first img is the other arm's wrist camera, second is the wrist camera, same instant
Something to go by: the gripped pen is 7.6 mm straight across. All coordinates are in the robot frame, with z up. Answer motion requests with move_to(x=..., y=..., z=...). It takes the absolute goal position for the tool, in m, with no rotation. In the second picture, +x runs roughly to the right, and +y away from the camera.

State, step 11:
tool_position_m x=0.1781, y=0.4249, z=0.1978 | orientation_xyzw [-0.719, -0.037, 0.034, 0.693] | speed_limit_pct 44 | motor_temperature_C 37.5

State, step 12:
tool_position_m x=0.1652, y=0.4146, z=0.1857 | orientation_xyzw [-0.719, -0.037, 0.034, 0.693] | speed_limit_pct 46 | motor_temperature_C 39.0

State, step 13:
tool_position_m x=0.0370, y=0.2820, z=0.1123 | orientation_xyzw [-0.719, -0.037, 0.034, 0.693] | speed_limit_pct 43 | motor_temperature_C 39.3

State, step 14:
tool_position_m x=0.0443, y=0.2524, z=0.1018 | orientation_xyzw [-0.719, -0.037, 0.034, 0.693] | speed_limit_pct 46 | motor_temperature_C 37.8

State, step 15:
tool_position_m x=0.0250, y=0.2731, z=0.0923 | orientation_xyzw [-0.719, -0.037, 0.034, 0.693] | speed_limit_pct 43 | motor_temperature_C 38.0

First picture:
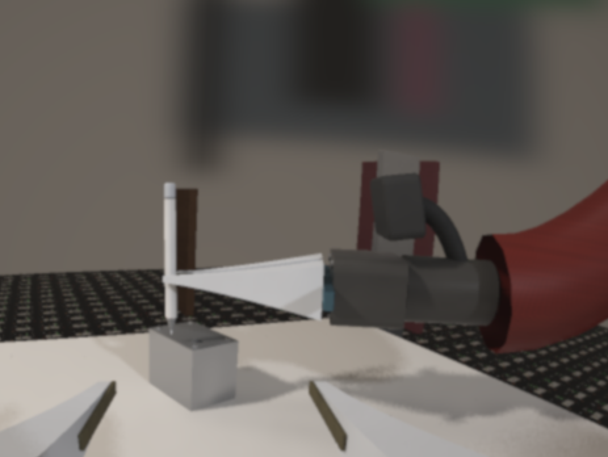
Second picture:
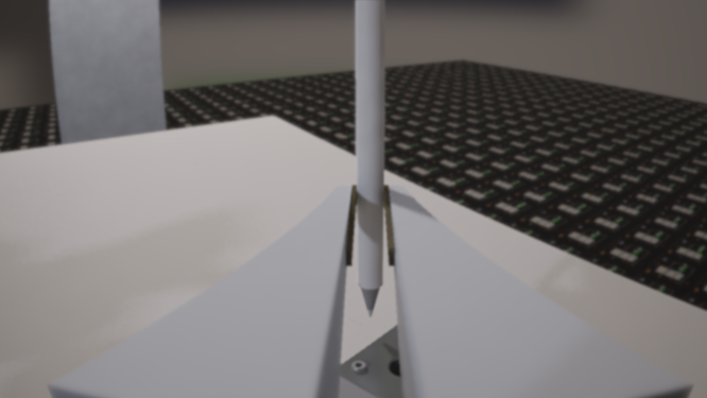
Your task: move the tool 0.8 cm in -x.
move_to(x=0.0170, y=0.2731, z=0.0923)
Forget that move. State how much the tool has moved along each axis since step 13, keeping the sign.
x=-0.0120, y=-0.0089, z=-0.0200
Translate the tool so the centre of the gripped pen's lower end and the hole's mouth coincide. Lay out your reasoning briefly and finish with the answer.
Now at x=0.0250, y=0.2731, z=0.0923
Move by x=0.0110, y=-0.0160, z=-0.0060
x: 0.0250 + 0.0110 = 0.0360
y: 0.2731 - 0.0160 = 0.2571
z: 0.0923 - 0.0060 = 0.0863
So: move_to(x=0.0360, y=0.2571, z=0.0863)
